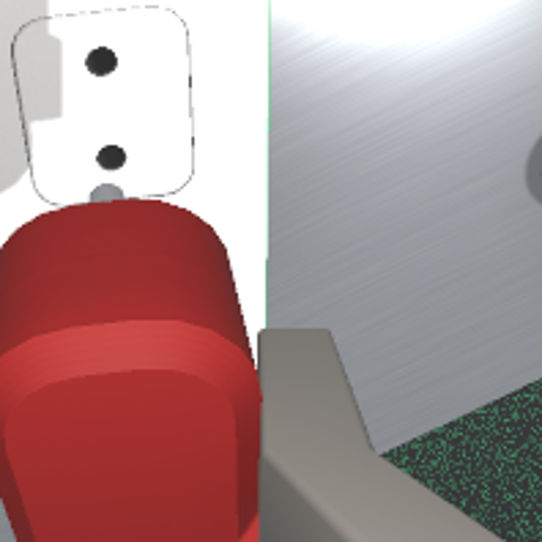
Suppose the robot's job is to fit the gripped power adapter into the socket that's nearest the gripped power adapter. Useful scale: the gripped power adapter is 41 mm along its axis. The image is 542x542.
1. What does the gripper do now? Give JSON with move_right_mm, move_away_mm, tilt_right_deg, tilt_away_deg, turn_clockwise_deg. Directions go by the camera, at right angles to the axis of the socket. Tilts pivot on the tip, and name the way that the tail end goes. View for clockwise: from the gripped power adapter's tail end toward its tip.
{"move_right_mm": 0.0, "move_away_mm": -0.1, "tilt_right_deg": 0, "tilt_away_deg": 0, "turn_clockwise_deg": 0}
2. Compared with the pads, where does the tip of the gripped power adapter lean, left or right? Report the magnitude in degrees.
9 degrees left
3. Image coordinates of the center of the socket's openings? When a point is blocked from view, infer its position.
(106, 111)
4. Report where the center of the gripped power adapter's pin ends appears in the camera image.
(114, 259)
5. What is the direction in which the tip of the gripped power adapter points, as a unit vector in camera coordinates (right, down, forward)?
[-0.15, -0.70, 0.69]
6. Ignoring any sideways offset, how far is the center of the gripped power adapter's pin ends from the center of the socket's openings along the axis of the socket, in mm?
46.8 mm
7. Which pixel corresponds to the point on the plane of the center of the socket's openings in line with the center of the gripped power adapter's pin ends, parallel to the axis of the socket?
(106, 111)
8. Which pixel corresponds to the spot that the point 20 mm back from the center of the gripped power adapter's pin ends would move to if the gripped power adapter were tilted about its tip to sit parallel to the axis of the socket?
(121, 360)
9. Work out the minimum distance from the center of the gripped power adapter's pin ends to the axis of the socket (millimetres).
0.1
